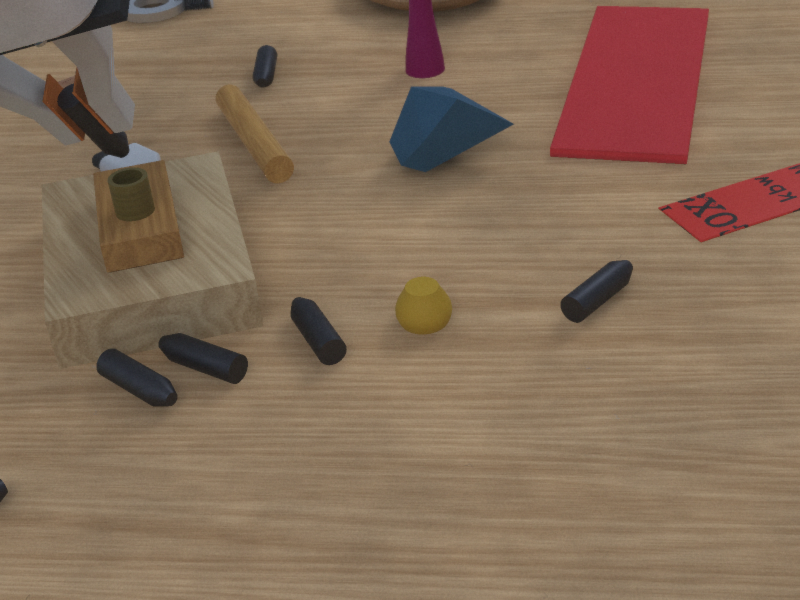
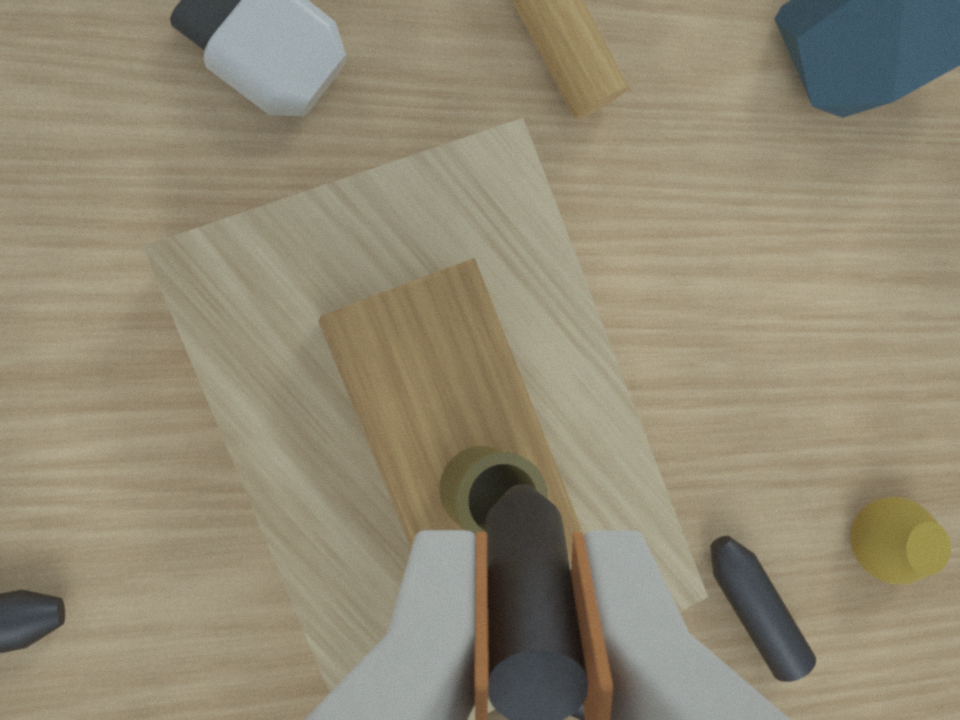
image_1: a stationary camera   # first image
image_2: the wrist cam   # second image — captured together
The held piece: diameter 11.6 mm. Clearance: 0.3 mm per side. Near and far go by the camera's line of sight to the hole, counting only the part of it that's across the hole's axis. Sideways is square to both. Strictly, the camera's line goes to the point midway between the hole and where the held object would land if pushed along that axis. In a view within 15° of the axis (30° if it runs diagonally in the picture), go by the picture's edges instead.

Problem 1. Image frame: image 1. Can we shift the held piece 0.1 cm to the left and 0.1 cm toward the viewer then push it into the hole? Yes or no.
No. Tilt the held piece's back end 22.0° to the right and 20.0° away from the viewer, pivoting on its tip. Then make that move, and push it straight in.
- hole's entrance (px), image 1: (127, 177)
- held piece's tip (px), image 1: (123, 152)
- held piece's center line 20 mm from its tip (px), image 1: (96, 123)
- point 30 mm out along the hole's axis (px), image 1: (111, 109)
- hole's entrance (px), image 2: (503, 499)
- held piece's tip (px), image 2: (521, 499)
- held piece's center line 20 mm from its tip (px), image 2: (528, 584)
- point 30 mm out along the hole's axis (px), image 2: (562, 530)
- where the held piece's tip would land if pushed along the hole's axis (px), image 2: (503, 490)
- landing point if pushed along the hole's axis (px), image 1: (128, 175)
